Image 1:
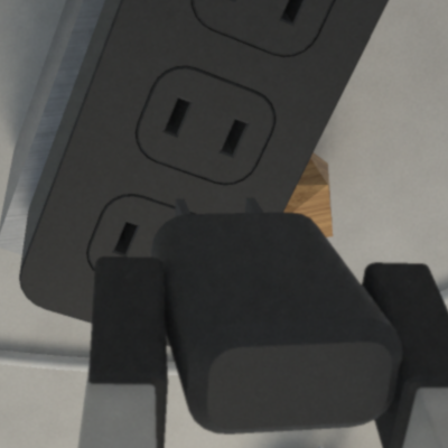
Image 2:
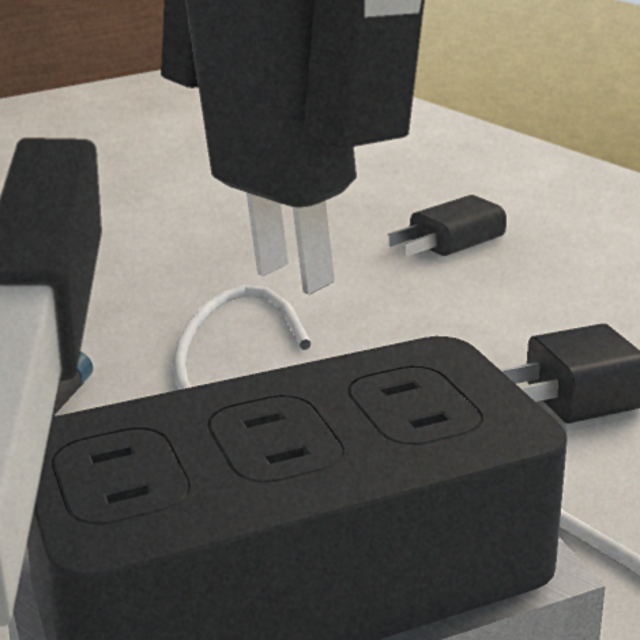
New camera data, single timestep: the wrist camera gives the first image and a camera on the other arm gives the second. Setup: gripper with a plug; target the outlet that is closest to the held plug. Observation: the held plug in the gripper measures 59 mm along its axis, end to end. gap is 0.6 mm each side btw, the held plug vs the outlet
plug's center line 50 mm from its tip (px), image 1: [281, 349]
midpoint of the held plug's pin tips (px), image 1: [213, 213]
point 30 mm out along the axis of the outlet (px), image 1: [222, 187]
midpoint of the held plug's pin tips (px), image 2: [295, 279]
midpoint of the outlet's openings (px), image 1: [205, 127]

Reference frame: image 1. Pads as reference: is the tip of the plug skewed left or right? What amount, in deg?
left, 6 degrees

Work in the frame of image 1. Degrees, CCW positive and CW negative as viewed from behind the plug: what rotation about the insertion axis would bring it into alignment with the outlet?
-20°
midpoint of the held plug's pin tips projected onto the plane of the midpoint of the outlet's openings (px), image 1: [197, 147]

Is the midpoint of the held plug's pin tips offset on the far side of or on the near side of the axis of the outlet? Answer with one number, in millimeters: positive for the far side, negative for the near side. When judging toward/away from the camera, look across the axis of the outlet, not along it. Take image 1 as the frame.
3.8
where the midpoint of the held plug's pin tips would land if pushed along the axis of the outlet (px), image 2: [297, 430]
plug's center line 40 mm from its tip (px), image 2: [268, 66]
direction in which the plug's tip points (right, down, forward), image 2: [0.10, 0.93, 0.34]
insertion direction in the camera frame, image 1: [-0.09, -0.49, 0.87]
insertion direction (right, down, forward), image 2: [0.00, 0.94, 0.34]
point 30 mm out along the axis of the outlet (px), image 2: [272, 293]
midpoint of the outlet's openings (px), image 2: [274, 436]

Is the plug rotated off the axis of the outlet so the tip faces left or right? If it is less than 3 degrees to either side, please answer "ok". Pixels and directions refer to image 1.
left

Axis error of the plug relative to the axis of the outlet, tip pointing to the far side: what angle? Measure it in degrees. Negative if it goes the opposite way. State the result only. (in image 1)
3

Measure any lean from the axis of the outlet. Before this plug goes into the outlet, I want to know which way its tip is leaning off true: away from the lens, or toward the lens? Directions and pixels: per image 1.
Away from the lens

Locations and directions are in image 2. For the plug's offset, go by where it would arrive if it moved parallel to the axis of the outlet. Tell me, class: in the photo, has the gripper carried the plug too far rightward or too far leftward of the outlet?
It has carried it too far rightward.

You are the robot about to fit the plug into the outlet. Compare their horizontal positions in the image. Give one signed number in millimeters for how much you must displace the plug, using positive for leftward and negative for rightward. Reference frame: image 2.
+4.3 mm
